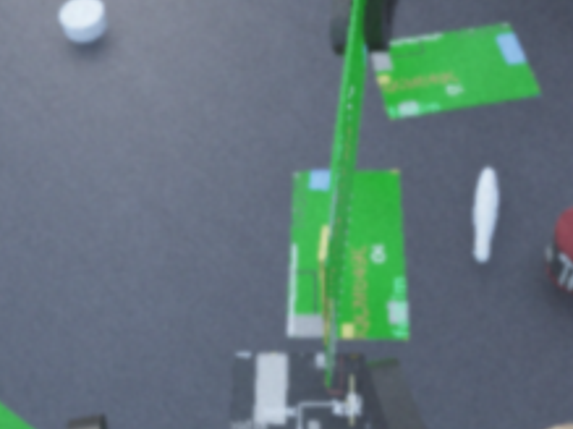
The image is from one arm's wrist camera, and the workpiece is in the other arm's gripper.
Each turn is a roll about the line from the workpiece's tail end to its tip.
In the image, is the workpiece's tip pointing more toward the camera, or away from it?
toward
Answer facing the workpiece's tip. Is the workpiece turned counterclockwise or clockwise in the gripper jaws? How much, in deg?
clockwise, 13°
